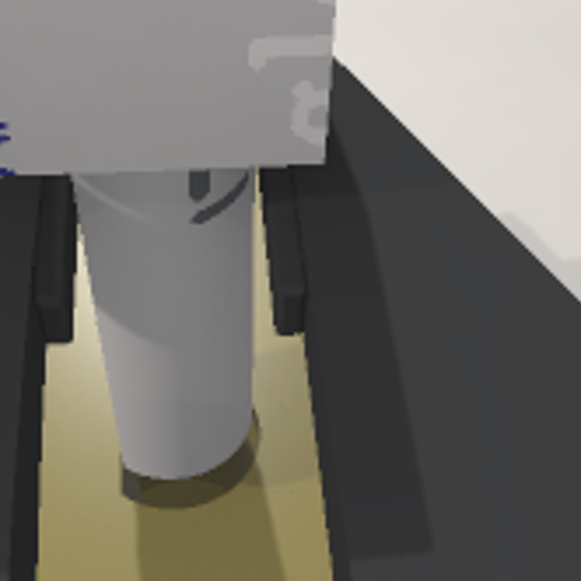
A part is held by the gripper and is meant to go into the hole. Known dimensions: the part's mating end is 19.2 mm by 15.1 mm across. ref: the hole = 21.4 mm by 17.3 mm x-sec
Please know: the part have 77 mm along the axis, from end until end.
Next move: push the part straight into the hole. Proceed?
Not yet. Shift the part 1 mm away from the camera. Then slide it straight in.
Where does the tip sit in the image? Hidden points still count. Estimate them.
(170, 407)
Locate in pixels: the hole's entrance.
(173, 433)
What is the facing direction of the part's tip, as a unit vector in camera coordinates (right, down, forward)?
[-0.03, 0.77, 0.64]
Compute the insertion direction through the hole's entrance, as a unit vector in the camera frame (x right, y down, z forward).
[-0.03, 0.77, 0.63]
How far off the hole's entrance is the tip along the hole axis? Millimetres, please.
8 mm
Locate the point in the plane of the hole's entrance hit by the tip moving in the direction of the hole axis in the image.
(174, 439)
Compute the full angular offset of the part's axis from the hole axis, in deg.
0°
